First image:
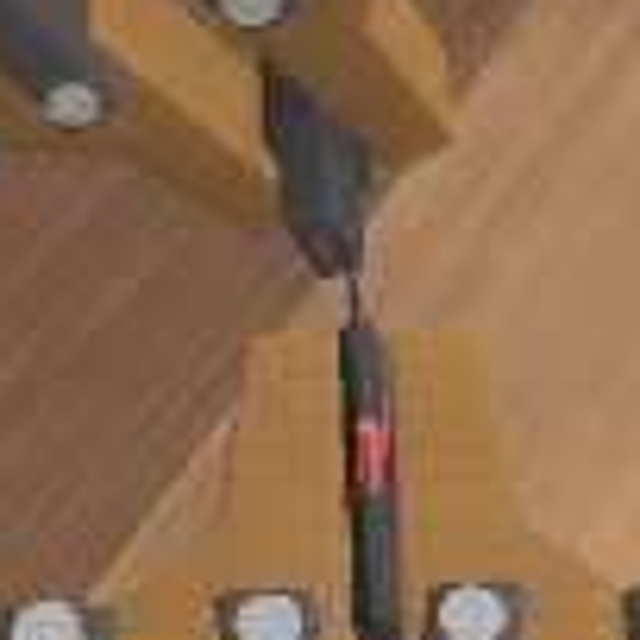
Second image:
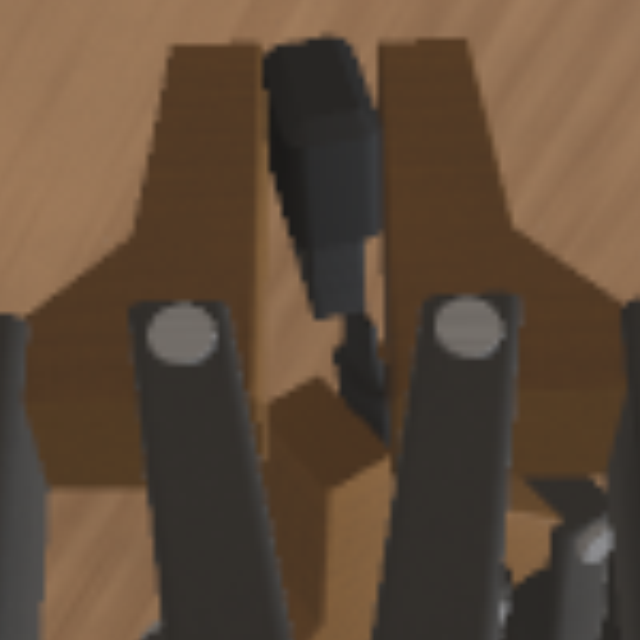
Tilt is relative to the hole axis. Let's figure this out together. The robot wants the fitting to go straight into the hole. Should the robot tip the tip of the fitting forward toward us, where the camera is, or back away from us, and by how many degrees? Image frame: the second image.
Forward toward us, 4 degrees.
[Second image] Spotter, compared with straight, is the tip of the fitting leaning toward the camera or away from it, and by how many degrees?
Away from the camera, 4°
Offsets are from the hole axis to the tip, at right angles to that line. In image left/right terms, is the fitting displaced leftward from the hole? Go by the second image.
No
